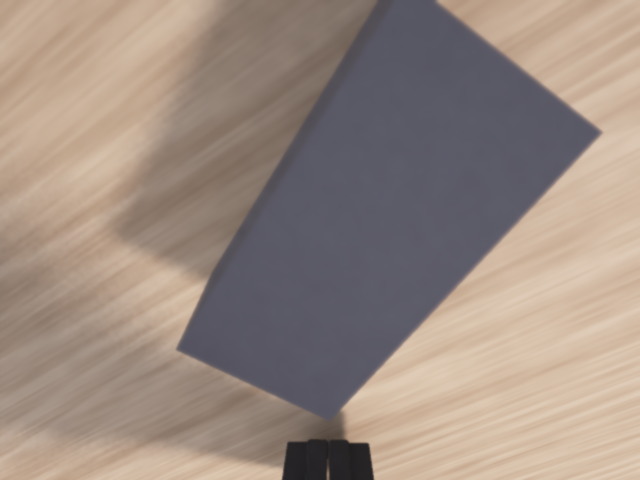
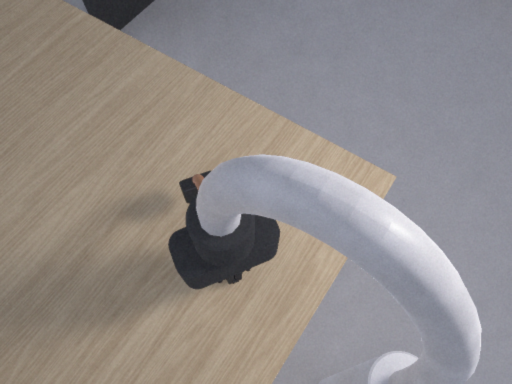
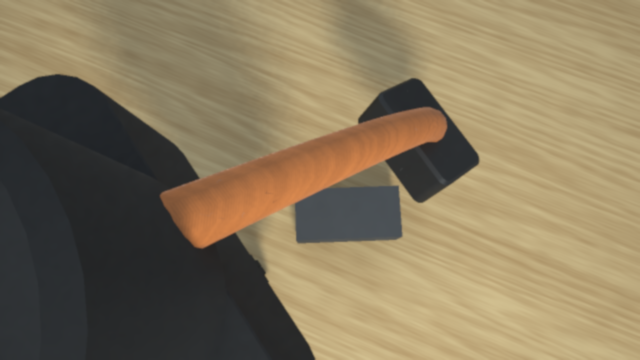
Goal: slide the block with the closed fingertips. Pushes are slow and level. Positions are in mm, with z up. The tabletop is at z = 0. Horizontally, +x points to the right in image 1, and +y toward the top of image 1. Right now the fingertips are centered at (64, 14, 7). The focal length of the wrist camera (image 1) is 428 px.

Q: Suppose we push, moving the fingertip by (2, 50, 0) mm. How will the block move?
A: It slides along with almost no turn.

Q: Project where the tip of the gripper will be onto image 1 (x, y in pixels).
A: (341, 319)

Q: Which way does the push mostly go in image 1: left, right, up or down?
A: up

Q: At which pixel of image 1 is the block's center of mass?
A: (354, 221)
